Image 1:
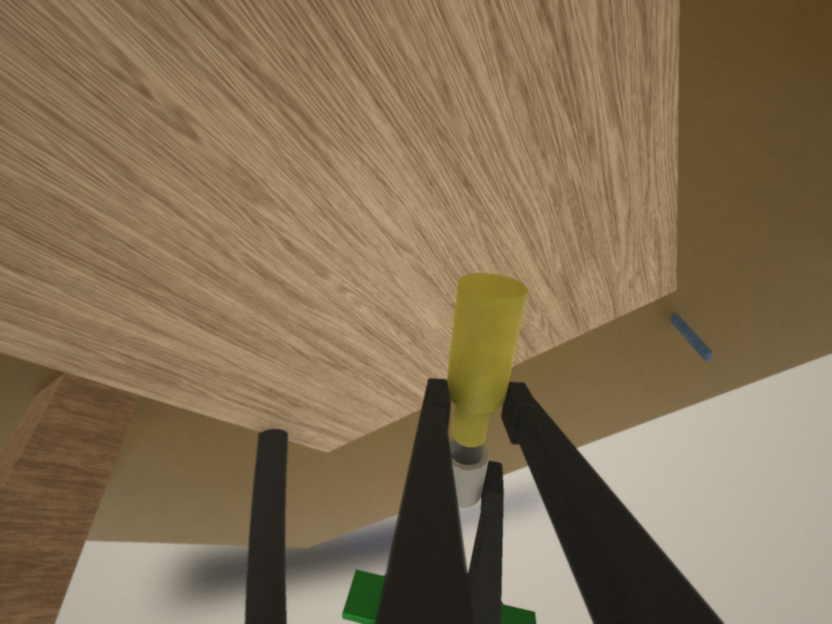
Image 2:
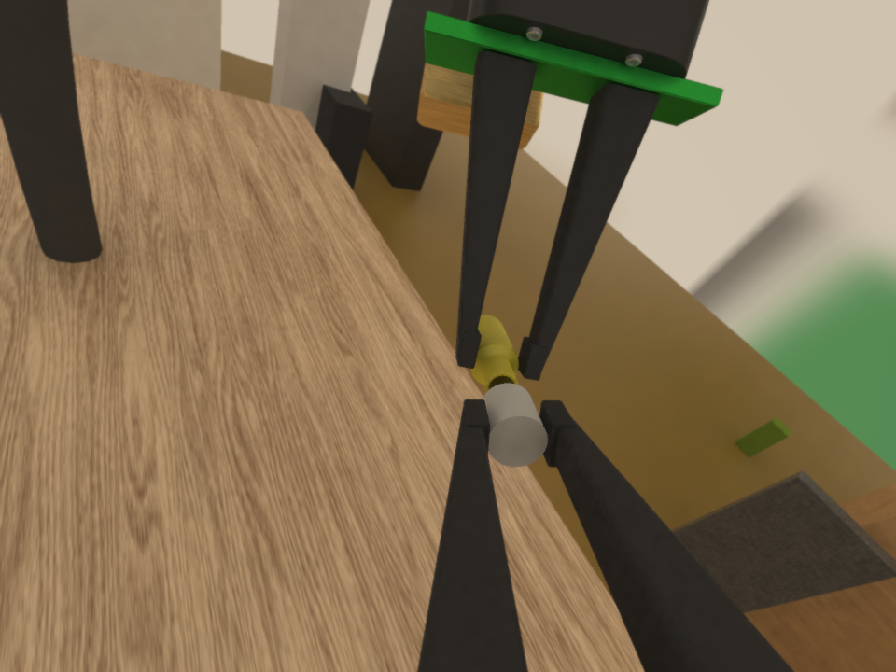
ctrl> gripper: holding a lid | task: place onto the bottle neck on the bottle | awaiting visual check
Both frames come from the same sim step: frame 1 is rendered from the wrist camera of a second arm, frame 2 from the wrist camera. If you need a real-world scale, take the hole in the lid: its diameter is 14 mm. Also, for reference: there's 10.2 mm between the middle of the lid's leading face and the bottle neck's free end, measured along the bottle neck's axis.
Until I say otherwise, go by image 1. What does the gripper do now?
Move the lid 1.7 mm nearer to the camera. Then push it straight on.
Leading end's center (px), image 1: [465, 450]
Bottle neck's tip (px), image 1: [468, 434]
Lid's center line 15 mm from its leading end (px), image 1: [461, 476]
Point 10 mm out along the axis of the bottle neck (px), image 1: [465, 453]
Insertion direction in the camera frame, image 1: [0.05, -0.90, -0.44]
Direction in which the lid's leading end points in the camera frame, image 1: [0.05, -0.90, -0.44]
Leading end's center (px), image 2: [506, 405]
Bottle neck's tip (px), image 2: [502, 388]
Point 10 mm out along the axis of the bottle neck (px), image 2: [506, 401]
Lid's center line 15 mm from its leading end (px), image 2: [513, 429]
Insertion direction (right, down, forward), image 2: [-0.02, -0.35, 0.94]
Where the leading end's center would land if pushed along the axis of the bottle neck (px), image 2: [501, 391]
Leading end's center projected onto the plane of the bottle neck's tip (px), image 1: [468, 431]
